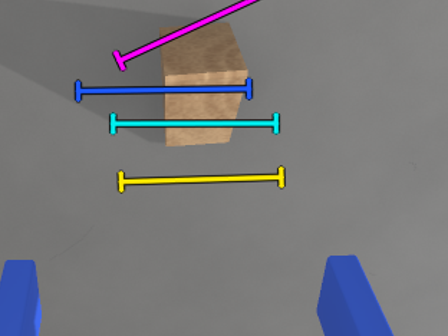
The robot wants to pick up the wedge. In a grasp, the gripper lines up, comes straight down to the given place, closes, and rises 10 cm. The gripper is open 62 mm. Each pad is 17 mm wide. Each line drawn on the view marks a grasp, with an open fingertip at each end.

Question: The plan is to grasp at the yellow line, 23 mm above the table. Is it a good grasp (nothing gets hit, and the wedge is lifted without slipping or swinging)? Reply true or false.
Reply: false
